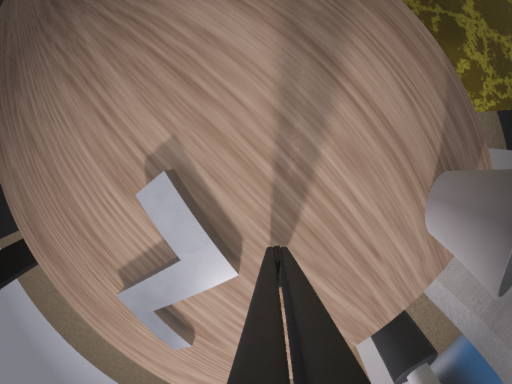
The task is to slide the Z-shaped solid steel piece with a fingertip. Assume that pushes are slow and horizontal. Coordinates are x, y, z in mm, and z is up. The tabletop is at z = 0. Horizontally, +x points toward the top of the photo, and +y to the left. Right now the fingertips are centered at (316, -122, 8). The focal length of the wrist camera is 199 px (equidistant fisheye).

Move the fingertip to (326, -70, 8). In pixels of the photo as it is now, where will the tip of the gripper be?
(191, 241)

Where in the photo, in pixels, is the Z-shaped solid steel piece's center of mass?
(168, 284)

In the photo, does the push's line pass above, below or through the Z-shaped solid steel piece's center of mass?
Above it

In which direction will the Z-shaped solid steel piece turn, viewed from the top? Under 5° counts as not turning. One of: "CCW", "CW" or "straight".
CCW
